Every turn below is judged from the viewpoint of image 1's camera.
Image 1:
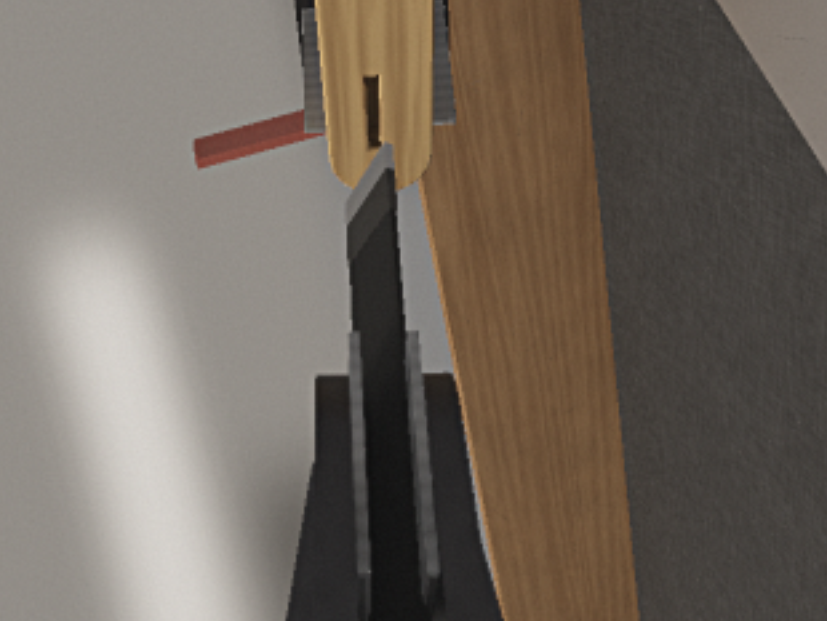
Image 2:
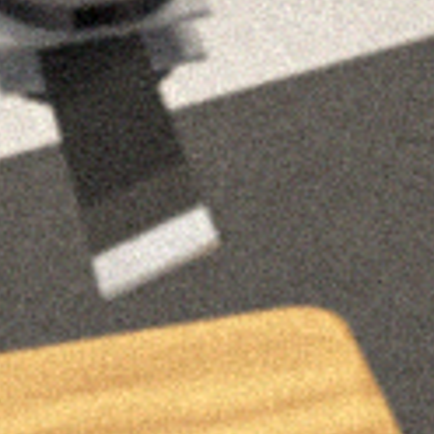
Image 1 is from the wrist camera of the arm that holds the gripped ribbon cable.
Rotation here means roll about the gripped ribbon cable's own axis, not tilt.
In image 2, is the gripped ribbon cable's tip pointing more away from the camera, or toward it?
Toward

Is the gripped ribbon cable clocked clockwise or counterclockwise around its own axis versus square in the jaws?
Clockwise
